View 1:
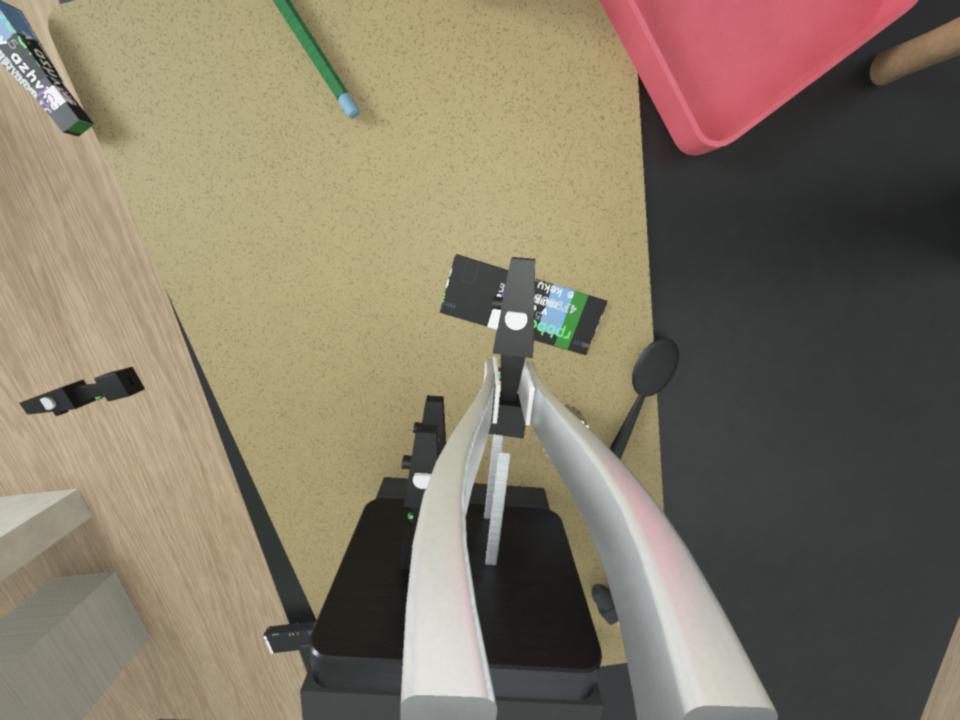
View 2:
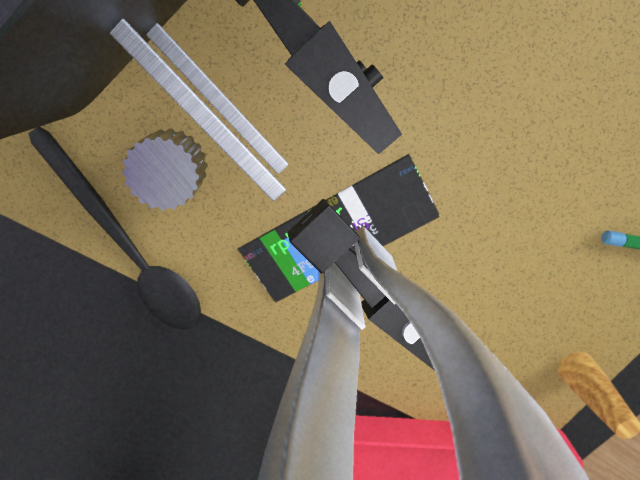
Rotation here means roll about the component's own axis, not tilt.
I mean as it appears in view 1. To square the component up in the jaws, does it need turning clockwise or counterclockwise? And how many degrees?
9° counterclockwise

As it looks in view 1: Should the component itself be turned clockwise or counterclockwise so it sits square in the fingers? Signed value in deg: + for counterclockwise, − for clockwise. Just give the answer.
+9
